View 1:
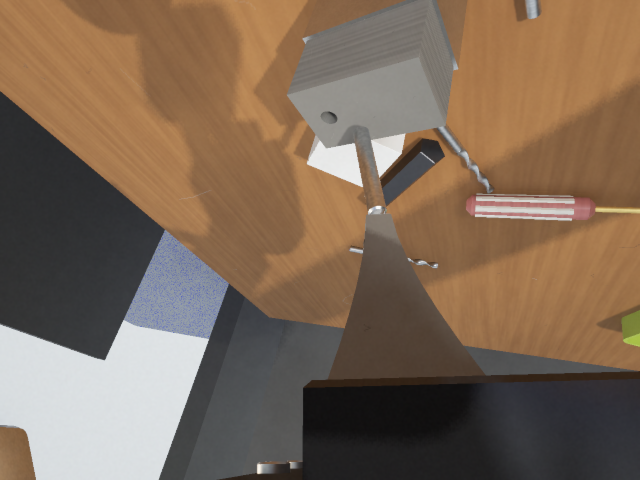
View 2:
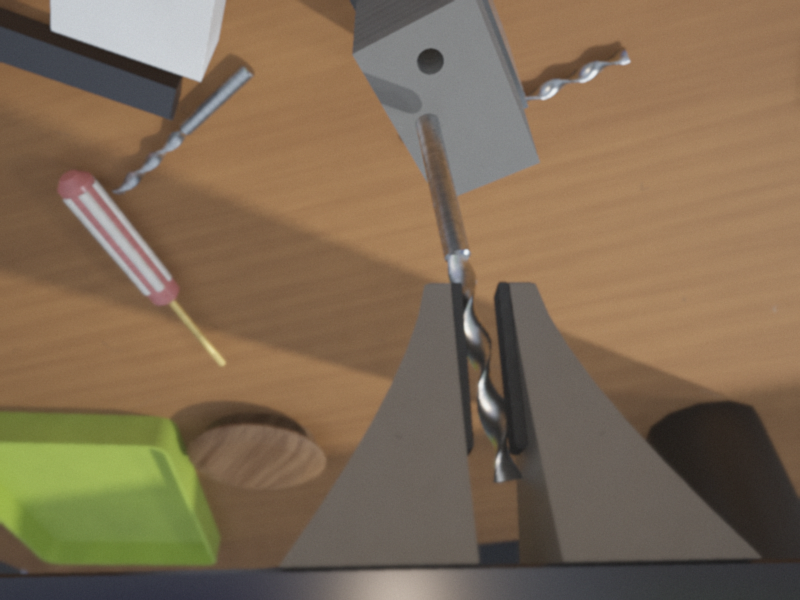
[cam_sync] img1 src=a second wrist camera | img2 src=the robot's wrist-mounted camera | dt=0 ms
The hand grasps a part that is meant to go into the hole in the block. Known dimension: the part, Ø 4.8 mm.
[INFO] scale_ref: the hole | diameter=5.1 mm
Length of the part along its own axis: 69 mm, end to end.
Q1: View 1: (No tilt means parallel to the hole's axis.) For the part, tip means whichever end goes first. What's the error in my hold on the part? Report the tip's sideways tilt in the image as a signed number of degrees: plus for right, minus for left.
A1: -16°

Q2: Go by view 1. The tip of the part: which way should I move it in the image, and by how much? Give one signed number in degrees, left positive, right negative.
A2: -16°

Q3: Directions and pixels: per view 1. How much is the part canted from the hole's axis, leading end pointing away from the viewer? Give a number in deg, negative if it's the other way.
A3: +12

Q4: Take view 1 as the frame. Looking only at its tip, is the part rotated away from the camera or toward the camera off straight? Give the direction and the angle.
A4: Away from the camera, 12°

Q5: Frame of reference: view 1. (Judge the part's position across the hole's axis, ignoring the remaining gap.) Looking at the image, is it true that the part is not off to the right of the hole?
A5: No

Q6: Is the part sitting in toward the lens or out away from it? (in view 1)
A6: in

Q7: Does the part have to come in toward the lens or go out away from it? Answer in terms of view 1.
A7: out
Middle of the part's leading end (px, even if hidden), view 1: [360, 131]
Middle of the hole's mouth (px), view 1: [329, 117]
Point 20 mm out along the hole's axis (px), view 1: [312, 171]
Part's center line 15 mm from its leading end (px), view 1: [368, 168]
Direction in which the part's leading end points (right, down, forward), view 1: [-0.08, -0.81, 0.58]
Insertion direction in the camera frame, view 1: [0.23, -0.87, 0.44]
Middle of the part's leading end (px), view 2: [426, 120]
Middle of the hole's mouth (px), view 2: [430, 61]
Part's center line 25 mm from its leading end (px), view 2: [451, 229]
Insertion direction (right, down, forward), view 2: [-0.02, -0.74, 0.67]
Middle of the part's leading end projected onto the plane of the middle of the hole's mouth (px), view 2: [425, 111]
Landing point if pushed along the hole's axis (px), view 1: [362, 123]

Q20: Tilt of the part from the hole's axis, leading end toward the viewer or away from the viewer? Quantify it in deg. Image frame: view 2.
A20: 19 deg toward

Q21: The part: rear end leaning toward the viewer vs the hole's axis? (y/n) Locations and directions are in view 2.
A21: No
